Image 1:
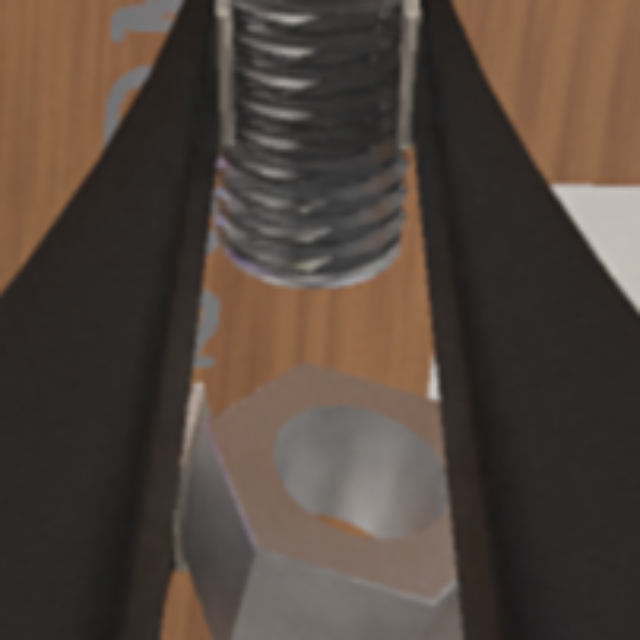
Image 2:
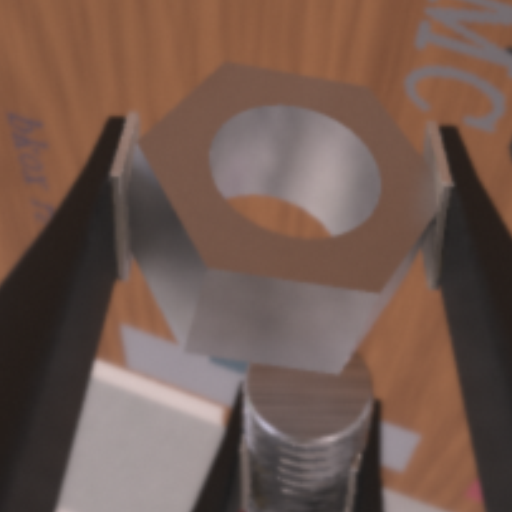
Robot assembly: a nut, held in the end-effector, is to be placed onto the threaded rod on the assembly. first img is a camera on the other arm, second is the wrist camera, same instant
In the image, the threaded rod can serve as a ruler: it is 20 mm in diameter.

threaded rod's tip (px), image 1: [310, 240]
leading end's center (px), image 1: [361, 468]
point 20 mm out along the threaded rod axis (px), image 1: [304, 399]
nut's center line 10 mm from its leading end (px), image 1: [340, 535]
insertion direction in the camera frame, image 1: [0.02, -0.94, -0.35]
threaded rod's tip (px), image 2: [308, 382]
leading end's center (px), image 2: [265, 255]
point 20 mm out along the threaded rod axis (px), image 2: [314, 304]
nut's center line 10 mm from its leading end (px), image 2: [282, 206]
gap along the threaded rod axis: 29 mm
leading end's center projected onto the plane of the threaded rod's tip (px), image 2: [264, 376]
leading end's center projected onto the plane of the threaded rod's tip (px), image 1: [373, 242]
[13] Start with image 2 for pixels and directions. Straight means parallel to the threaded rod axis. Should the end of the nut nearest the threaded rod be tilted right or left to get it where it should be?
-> right
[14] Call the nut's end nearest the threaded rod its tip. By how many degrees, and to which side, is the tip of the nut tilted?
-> 11.5° to the left
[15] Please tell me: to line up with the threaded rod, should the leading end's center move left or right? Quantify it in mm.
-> right, 7 mm
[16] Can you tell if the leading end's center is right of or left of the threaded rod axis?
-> left
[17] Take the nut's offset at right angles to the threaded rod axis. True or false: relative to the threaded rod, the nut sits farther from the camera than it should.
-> True
